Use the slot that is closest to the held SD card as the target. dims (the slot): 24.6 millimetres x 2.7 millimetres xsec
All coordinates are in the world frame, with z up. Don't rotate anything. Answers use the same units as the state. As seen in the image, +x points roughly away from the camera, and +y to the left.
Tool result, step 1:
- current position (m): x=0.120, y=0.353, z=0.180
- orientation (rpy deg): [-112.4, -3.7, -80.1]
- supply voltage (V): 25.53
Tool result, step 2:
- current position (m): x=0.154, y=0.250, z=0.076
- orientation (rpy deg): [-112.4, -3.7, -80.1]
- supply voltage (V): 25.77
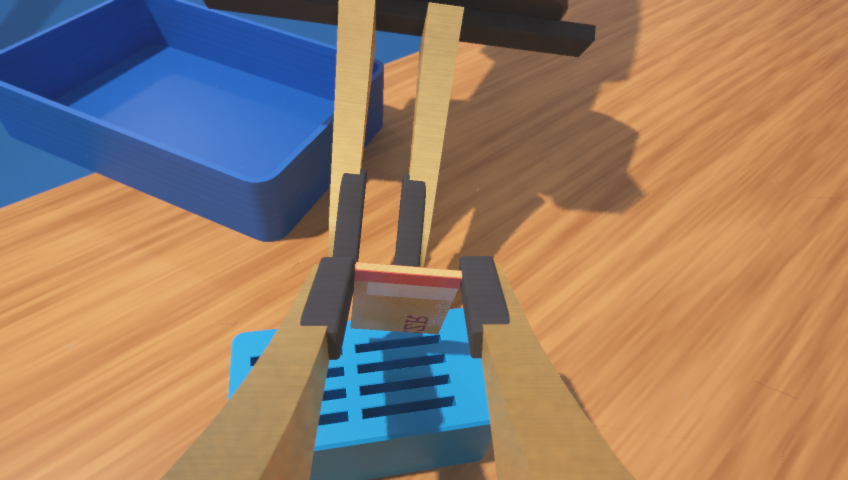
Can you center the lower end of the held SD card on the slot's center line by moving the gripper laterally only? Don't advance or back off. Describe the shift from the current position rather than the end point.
x=0.000, y=-0.001, z=0.000

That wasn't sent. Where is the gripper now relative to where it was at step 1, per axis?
x=0.034, y=-0.103, z=-0.104

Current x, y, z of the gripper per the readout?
x=0.154, y=0.250, z=0.076
